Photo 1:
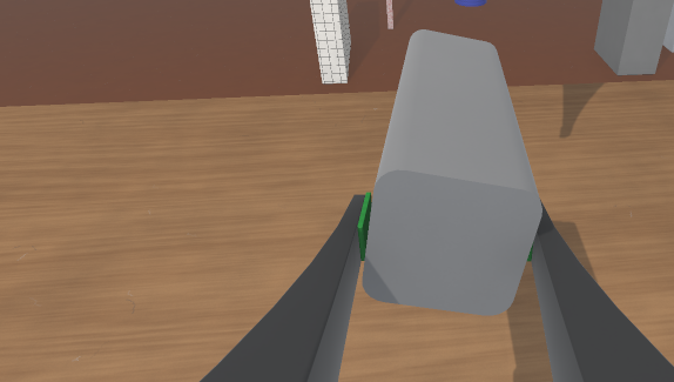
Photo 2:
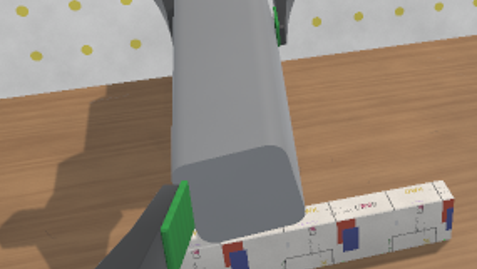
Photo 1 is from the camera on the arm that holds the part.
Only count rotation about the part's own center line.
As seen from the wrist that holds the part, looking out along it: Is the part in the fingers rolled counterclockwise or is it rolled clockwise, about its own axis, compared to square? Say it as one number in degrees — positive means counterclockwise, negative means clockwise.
-10

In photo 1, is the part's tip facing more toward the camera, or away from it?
away

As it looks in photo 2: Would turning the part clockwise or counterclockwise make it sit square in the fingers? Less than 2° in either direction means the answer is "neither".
clockwise
